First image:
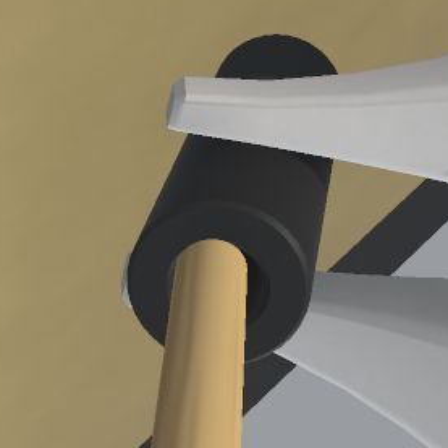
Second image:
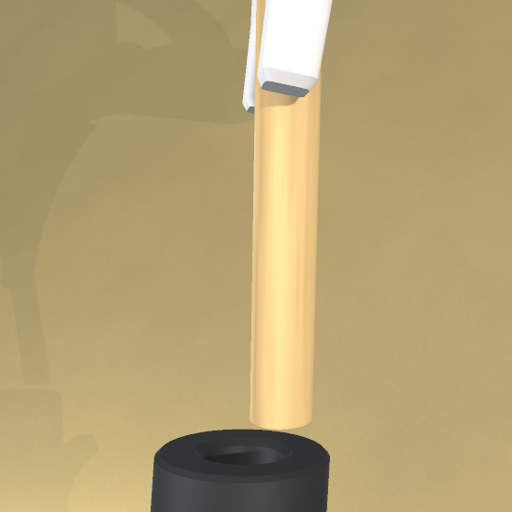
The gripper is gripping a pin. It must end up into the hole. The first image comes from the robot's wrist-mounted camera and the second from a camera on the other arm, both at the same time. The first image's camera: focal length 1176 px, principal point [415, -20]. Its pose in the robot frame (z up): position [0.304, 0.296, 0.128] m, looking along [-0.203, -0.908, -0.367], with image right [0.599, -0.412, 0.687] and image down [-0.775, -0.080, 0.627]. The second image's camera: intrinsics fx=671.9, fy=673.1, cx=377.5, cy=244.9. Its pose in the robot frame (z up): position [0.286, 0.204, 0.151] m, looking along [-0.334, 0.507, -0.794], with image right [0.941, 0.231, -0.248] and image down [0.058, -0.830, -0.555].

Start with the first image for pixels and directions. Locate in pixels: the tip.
[211, 270]
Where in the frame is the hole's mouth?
[218, 287]
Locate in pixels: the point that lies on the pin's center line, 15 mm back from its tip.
[200, 400]
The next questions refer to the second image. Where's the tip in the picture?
[281, 417]
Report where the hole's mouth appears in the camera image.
[244, 449]
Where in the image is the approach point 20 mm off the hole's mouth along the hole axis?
[258, 215]
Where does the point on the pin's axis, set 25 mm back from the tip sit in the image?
[287, 125]
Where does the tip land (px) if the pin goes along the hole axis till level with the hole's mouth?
[279, 449]
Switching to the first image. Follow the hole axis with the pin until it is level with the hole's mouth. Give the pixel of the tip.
[217, 252]
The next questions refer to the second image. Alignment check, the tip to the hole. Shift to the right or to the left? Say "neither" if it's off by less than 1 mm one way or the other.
left
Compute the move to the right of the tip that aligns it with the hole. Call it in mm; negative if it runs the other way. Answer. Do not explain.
-3.0
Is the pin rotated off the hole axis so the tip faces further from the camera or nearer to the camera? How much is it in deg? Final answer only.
further, 7°
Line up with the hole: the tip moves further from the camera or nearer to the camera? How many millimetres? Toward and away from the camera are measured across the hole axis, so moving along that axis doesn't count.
nearer, 0.4 mm
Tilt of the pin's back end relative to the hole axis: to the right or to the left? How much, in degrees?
left, 2°
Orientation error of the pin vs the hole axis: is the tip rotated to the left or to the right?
right
